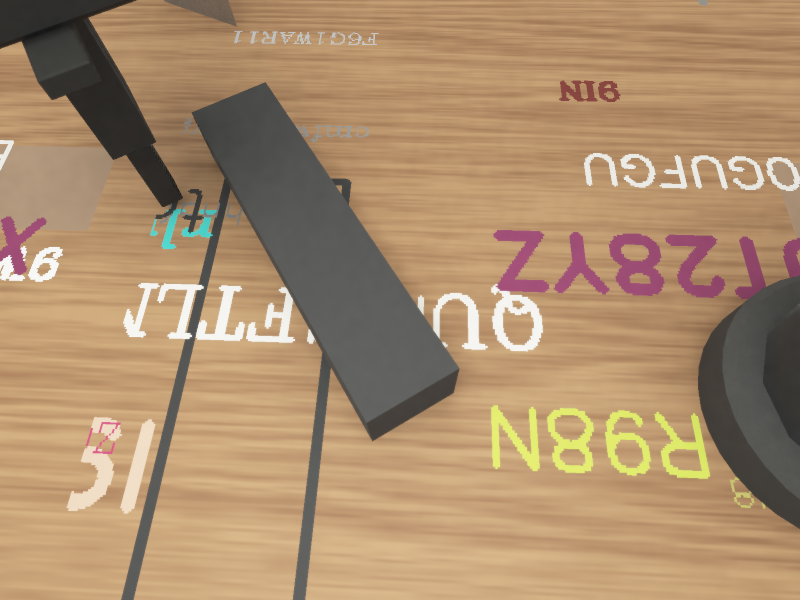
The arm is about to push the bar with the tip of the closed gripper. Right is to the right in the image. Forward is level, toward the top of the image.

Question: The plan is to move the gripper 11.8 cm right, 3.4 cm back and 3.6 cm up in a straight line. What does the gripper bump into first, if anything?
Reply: The bar
